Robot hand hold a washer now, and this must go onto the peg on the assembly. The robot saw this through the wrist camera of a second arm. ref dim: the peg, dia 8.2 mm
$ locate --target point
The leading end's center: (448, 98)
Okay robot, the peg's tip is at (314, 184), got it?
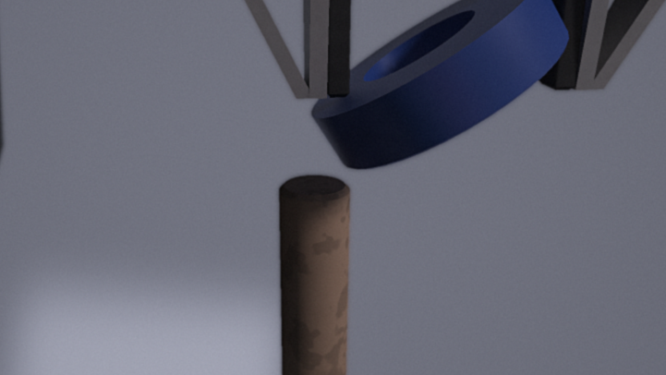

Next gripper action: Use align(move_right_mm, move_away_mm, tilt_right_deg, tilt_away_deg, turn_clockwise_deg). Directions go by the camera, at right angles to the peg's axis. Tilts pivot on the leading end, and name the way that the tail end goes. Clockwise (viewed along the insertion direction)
align(-14.6, -3.7, 33, 2, 0)
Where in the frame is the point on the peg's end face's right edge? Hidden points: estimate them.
(345, 185)
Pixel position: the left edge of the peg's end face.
(283, 183)
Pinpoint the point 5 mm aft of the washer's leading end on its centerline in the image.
(426, 60)
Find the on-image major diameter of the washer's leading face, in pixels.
259 px
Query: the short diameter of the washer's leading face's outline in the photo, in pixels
65 px
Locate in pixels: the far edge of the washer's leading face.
(438, 72)
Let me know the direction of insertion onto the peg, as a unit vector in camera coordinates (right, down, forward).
[0.01, 0.94, 0.35]
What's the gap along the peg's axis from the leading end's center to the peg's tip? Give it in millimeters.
9.3 mm
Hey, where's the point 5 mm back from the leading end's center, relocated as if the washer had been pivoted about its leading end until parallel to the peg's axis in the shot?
(451, 53)
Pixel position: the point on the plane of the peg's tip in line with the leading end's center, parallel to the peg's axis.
(443, 177)
